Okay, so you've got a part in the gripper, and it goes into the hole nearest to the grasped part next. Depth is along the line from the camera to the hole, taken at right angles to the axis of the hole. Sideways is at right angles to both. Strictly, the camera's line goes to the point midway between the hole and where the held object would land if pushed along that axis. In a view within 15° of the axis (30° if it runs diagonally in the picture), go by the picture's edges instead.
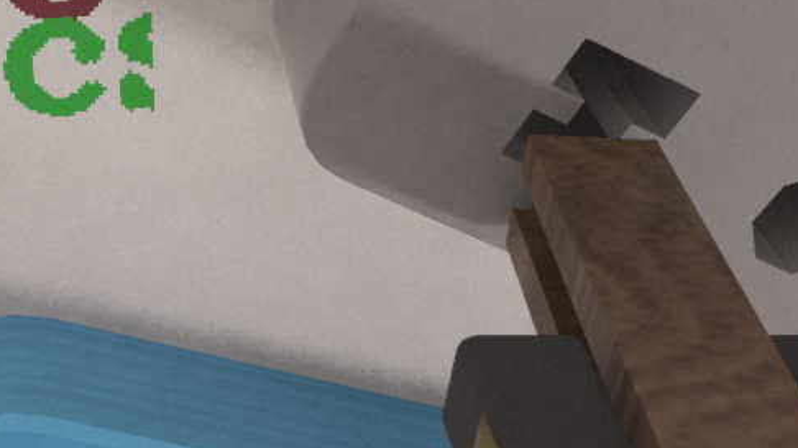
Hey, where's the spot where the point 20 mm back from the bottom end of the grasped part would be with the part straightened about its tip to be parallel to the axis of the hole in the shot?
(643, 313)

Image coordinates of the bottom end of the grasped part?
(578, 192)

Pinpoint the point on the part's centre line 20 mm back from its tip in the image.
(630, 306)

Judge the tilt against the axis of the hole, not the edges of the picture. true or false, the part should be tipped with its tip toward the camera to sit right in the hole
true

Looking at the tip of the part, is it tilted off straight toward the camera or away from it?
Away

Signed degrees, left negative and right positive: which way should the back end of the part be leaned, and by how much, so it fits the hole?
+2°

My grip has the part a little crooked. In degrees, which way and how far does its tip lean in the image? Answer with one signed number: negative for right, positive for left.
-2°

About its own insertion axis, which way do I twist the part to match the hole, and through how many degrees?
Clockwise, through 25 degrees.

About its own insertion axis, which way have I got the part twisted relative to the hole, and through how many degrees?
Counterclockwise, through 25 degrees.

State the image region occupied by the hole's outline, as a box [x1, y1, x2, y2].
[509, 39, 691, 202]

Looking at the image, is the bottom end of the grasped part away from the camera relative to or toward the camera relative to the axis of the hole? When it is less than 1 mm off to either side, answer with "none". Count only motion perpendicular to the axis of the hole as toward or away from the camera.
Away

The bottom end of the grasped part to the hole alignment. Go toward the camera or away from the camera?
Toward

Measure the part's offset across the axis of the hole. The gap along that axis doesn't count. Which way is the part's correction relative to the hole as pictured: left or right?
Right

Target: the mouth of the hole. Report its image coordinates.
(599, 124)

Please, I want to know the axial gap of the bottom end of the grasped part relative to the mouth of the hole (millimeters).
1.7

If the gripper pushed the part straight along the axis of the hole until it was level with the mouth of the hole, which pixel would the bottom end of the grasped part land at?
(574, 183)

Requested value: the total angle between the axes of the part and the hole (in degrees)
4
